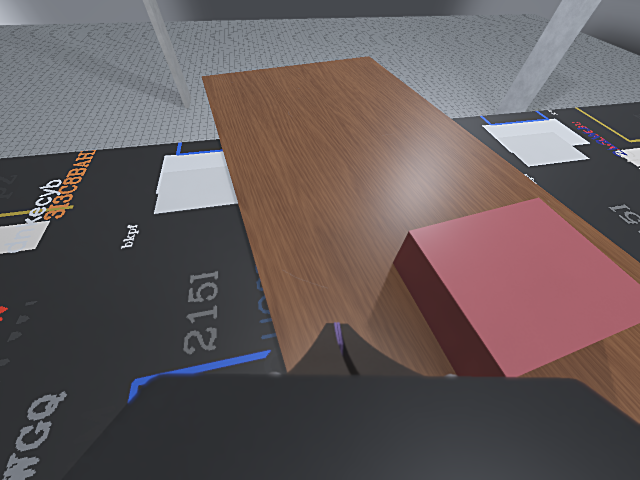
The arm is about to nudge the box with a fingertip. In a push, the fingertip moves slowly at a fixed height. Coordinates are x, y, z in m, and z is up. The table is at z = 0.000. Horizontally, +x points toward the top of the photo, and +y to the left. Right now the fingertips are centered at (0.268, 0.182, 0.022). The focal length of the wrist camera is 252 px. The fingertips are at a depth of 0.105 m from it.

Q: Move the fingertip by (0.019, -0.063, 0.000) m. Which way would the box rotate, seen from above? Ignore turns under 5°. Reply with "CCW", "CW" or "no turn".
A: no turn

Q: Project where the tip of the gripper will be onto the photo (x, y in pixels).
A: (470, 290)
